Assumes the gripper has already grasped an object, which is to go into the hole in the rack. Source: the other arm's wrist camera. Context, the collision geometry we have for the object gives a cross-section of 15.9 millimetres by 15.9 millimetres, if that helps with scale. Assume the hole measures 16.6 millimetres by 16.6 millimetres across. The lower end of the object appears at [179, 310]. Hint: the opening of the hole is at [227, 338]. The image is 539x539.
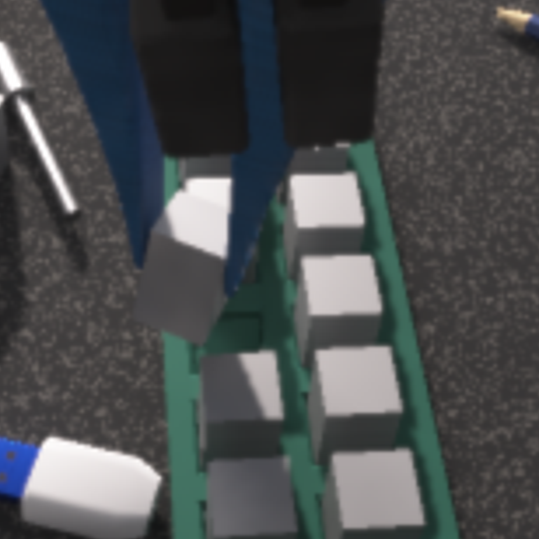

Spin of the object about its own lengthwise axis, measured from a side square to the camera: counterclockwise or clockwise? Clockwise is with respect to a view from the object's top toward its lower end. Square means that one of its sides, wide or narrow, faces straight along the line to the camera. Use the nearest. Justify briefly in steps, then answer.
Across its lower end, its midline runs from [145, 297] to [214, 323]
Square to the camera, that would run from [143, 301] to [216, 319]
So it's rolled about 11° clockwise
Answer: Clockwise
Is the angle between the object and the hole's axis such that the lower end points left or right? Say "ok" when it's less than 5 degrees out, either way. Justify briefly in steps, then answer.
Lower end at [179, 310]
20 mm back along its center line: [198, 236]
If it were straight, that would be at [180, 251]
The difference has a component of 17.0 px right
At about 5.0 px/mm, that's 17.0 / 5.0 = 3.4 mm
Its top leans asin(3.4 / 20) = 10° that way, so its lower end points left
Answer: Left
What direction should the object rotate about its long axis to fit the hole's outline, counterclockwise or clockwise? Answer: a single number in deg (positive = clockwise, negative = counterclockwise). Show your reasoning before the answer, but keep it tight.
Across its lower end, its midline runs from [145, 297] to [214, 323]
Matched to the hole, that would run from [142, 307] to [216, 313]
So it's rolled about 24° clockwise
Answer: -24
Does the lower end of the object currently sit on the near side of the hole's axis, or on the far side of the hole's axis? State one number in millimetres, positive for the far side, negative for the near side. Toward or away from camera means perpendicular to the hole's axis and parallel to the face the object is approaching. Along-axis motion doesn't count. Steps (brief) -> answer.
Lower end at [179, 310], hole at [227, 338]
Gap along the axis ≈ 25.9 mm
Pushed straight in, it lands at [178, 376]
Its miss has a component of 39.8 px to the near side
Scale that way ≈ 3.7 px/mm
Offset = 39.8 / 3.7 = 10.8 mm
Answer: -10.8
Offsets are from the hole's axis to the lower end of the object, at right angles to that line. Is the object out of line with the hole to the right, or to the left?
left
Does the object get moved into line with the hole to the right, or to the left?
right
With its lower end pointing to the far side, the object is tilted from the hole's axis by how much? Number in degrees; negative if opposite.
-14
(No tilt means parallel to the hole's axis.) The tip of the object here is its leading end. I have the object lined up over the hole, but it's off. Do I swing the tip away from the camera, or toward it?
Away from the camera.
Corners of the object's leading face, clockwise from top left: [158, 276], [226, 302], [202, 346], [131, 319]
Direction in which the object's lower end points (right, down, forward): [-0.22, 0.81, 0.54]
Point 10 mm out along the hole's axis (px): [229, 314]
